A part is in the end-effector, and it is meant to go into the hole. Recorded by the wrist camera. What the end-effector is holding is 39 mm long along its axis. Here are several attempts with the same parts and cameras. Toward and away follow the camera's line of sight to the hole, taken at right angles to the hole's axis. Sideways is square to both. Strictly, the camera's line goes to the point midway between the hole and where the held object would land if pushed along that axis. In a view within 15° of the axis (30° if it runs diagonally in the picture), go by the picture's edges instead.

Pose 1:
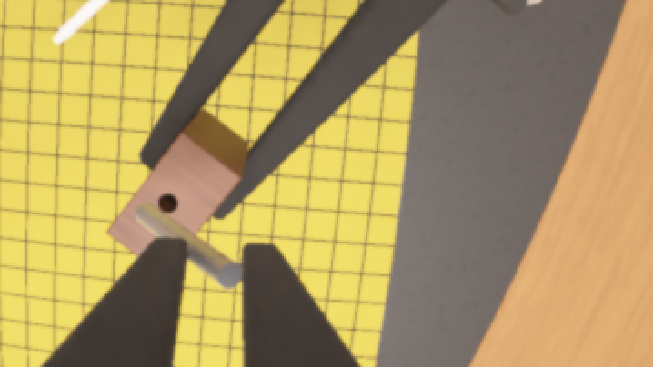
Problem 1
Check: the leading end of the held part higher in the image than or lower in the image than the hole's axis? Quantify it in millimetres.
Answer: 3.4 mm higher
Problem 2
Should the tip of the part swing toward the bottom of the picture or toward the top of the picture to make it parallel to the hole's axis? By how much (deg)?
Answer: 3 degrees down
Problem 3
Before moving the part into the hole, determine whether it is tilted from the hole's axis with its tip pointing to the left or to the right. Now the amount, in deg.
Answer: 32 degrees left
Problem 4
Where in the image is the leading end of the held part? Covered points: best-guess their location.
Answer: (145, 213)
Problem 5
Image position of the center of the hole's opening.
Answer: (168, 203)

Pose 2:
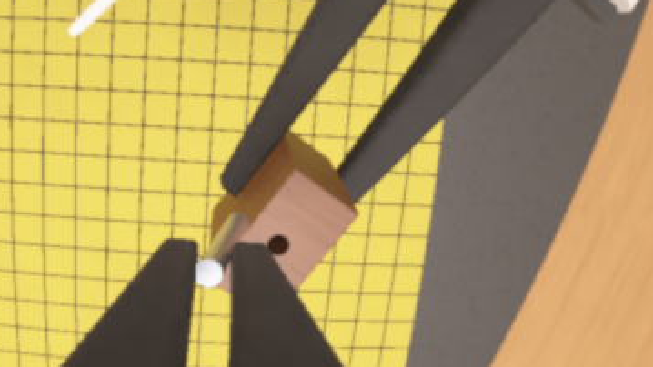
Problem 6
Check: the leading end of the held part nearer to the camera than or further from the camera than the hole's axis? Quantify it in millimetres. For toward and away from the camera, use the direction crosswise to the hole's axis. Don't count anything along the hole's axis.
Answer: 6.7 mm nearer
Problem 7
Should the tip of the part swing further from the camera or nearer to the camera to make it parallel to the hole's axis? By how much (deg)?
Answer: 7 degrees nearer
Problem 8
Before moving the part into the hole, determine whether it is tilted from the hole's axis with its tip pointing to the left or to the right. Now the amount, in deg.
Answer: 7 degrees right
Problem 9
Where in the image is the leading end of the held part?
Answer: (237, 223)
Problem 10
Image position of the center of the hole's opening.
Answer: (278, 245)

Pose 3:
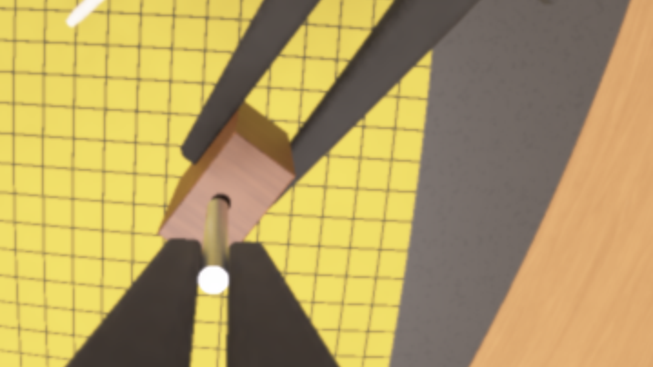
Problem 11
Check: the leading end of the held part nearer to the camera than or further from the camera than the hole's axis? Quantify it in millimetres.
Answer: 4.2 mm nearer
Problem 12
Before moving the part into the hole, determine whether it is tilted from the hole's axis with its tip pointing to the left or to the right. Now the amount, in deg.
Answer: 2 degrees left
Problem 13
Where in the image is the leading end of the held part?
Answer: (217, 209)
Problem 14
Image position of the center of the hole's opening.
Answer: (221, 203)

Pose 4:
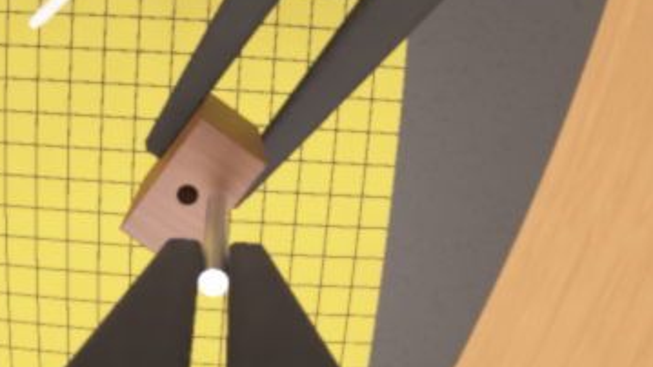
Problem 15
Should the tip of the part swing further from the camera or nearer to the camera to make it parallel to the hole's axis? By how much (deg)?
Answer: 5 degrees further
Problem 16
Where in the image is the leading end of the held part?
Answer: (217, 203)
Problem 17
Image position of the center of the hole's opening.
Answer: (187, 195)

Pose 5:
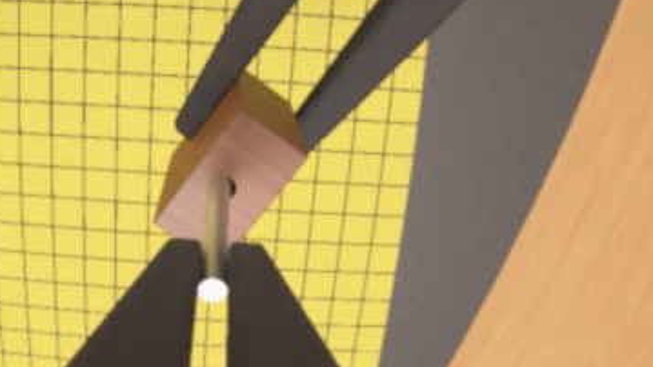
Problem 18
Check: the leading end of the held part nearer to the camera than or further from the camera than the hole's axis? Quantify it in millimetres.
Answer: 0.7 mm nearer
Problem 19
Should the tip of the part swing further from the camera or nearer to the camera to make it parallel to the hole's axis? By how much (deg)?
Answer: 8 degrees further
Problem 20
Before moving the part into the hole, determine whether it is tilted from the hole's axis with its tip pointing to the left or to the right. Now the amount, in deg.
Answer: 0 degrees
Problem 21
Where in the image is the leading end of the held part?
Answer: (219, 185)
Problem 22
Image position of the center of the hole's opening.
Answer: (225, 188)

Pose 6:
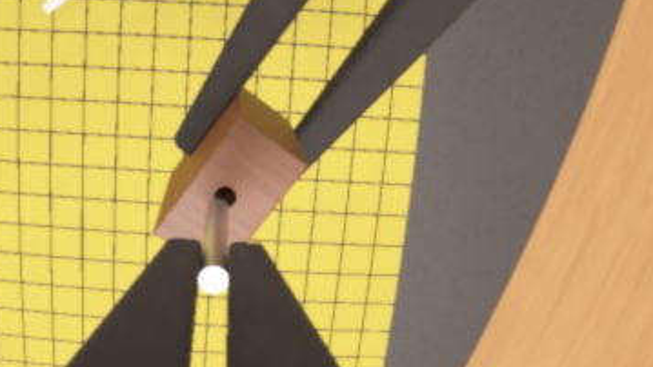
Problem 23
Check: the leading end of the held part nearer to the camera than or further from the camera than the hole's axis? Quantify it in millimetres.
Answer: 2.8 mm further
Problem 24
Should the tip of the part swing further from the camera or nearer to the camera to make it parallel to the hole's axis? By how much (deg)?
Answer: 0 degrees
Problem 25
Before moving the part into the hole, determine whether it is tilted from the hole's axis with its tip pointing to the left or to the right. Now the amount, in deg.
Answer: 0 degrees
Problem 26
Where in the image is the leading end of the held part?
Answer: (217, 209)
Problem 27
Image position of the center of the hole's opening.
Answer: (225, 197)

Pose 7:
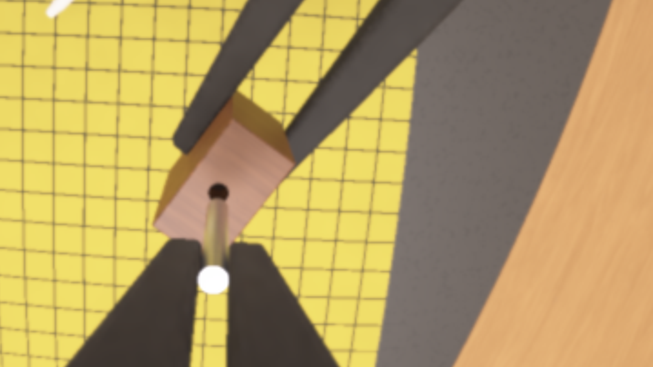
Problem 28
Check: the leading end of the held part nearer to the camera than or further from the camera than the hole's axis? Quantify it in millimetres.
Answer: 0.0 mm
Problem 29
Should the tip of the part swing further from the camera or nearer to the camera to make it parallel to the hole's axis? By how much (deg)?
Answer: 0 degrees
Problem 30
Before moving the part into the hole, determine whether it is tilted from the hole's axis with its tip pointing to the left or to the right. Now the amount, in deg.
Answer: 0 degrees
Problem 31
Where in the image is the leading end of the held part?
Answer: (217, 209)
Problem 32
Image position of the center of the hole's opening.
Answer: (218, 193)

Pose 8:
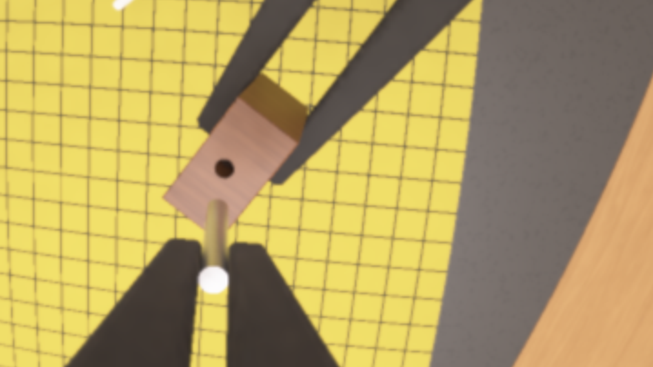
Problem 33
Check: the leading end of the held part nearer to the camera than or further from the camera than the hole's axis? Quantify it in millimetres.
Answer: 2.5 mm further
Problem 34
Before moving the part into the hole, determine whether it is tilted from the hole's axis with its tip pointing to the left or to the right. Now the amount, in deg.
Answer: 8 degrees left
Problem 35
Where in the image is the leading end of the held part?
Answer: (217, 209)
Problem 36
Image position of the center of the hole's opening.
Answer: (224, 168)
